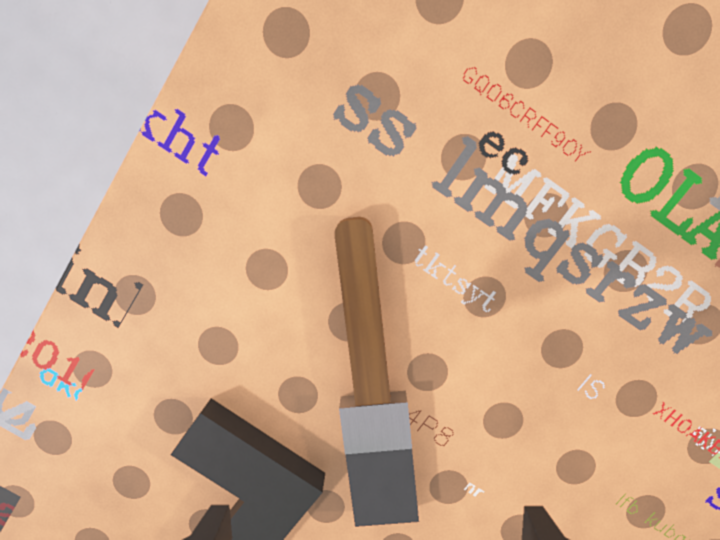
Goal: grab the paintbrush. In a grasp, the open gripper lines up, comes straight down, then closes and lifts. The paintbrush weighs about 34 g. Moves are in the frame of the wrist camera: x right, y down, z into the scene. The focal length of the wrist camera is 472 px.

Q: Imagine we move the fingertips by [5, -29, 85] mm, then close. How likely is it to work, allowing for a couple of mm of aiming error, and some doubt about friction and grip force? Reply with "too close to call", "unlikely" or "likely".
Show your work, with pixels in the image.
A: Open fingertips: [285, 377] and [473, 376]
Their height above the table: 7 mm
Way in: clear.
The fingers overlap it by 5 mm from their tips.
Width at the pads: 18 mm
Once gripped, the pads press on it head-on.
Weight: about 34 g
Center of mass: [373, 398], 12 mm horizontally from the middle of where it's gripped
The pads can hold that.
Answer: likely
